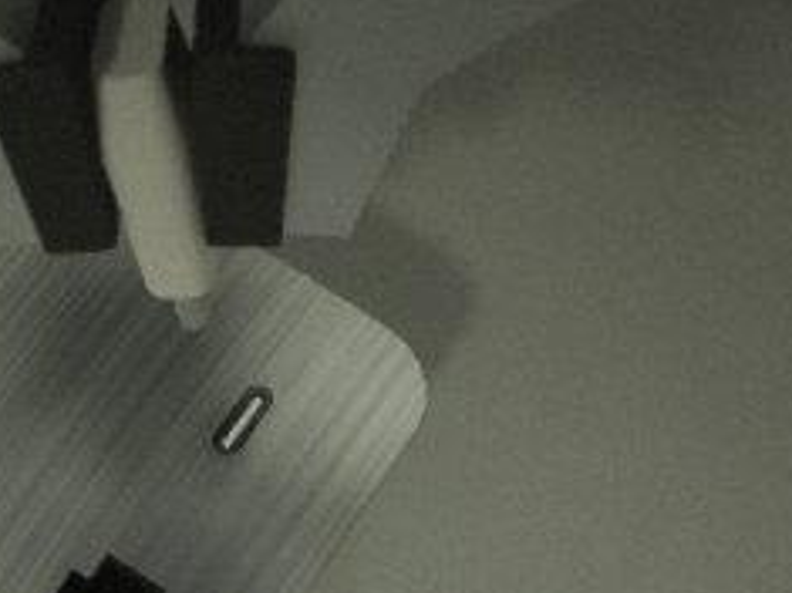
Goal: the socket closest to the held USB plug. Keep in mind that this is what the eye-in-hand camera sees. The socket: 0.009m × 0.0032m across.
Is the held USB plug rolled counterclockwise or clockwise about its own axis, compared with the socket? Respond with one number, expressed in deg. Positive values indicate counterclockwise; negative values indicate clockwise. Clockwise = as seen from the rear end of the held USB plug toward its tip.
32.9
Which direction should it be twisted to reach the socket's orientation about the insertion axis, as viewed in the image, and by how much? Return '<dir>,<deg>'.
clockwise,32.9
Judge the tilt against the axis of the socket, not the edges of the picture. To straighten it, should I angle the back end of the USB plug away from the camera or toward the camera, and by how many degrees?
Toward the camera, 4.7 degrees
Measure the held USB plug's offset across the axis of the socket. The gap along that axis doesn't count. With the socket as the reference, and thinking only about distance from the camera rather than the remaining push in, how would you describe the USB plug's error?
Further from the camera than the target
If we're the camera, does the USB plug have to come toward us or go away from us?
toward us
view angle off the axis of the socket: 19.1°
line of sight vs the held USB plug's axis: 34.5°
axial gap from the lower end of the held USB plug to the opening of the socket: 20 mm
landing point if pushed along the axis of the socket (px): (190, 374)
